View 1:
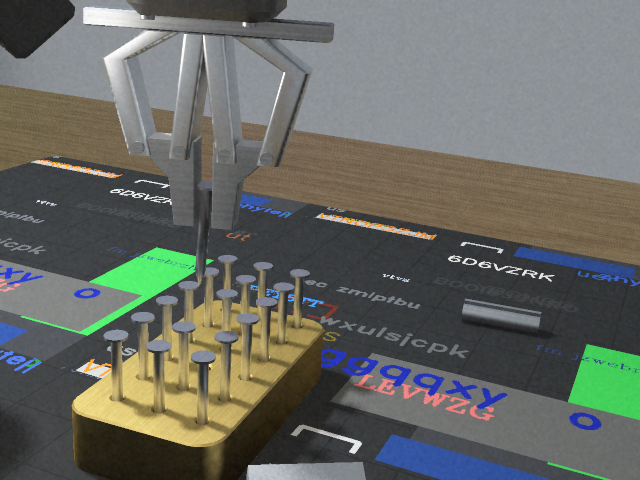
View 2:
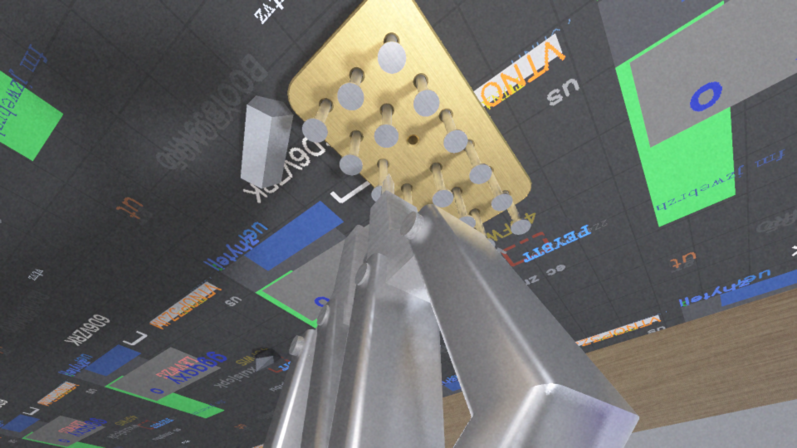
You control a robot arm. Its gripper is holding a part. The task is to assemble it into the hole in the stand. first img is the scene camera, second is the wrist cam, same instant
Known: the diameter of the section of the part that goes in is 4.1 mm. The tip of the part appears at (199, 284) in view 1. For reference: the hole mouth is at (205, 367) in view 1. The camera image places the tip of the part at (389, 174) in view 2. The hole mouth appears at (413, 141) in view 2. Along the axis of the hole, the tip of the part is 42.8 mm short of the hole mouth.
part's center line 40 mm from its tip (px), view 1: (207, 185)
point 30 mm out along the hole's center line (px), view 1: (206, 301)
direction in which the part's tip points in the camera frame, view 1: [-0.13, 0.93, 0.36]
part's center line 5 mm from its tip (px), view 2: (388, 182)
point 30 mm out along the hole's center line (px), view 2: (417, 174)
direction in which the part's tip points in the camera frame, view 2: [0.03, -0.68, 0.73]
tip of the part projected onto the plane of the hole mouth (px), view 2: (389, 125)
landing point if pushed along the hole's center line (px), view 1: (198, 382)

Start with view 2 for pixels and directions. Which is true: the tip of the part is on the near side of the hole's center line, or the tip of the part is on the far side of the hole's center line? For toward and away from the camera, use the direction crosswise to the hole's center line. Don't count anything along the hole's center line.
near side

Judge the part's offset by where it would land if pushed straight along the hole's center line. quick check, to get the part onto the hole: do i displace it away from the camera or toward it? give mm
away from the camera, 8.4 mm

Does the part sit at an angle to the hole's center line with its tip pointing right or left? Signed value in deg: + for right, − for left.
3

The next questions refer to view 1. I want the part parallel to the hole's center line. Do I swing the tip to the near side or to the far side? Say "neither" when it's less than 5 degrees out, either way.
neither

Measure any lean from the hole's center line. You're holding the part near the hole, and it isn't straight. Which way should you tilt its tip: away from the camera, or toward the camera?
toward

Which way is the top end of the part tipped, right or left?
It's tipped right.

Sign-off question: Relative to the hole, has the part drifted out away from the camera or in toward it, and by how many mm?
In toward the camera, 12.9 mm

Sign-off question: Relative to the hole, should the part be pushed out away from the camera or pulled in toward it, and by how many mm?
Out away from the camera, 12.9 mm
